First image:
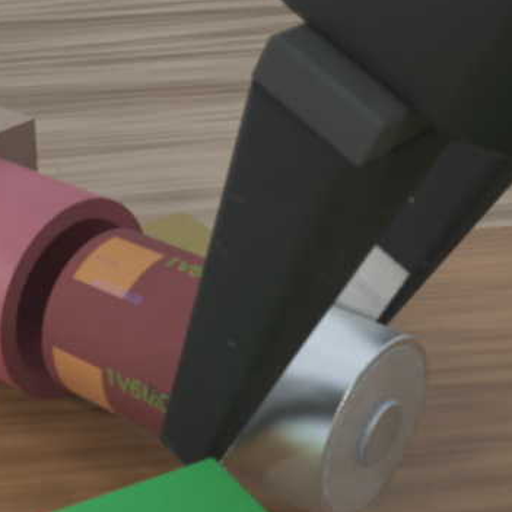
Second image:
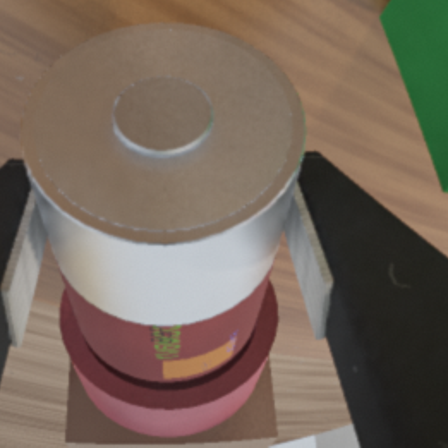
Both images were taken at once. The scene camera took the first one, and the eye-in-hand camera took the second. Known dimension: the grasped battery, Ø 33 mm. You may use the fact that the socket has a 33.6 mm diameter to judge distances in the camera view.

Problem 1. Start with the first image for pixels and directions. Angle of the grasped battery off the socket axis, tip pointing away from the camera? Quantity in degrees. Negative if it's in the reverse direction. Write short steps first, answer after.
If it were straight, the grasped battery would be seen about 53° from end-on
It's seen about 53° from end-on
Its tail end leans 53 - 53 = 0°
Answer: 0
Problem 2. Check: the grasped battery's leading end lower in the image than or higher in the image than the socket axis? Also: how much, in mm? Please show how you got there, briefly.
Tip at (101, 310), socket at (78, 301)
Gap along the axis ≈ 5.9 mm
Pushed straight in, it lands at (79, 300)
Its miss has a component of 1.0 px toward the top of the picture
Scale that way ≈ 5.13 px/mm
Offset = 1.0 / 5.13 = 0.2 mm
Answer: Higher, 0.2 mm
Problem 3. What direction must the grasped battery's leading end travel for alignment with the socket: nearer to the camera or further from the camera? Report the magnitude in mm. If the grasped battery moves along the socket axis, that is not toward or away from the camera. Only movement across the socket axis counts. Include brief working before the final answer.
The first image: tip at (101, 310), socket at (78, 301)
The second image: tip at (167, 302), socket at (168, 312)
Let g be the gap along the axis, d the offset away from the first image's camera, and s the offset downward in the first image
s ≈ -0.2 mm
In the first image it looks 4.8 mm out along the axis: 0.79 g + 0.62 d = 4.8
In the second image it looks -0.3 mm across the axis (right is positive): -0.79 d + 0.62 s = -0.3
Solving: g = 5.9 mm, d = 0.2 mm
Answer: Nearer, 0.2 mm
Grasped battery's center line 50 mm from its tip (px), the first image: (320, 406)
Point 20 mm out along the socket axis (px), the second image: (168, 274)
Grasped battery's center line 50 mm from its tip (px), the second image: (163, 168)
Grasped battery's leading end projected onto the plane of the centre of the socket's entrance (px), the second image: (167, 312)
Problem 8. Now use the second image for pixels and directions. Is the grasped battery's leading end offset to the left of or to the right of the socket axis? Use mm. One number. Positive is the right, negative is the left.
-0.3
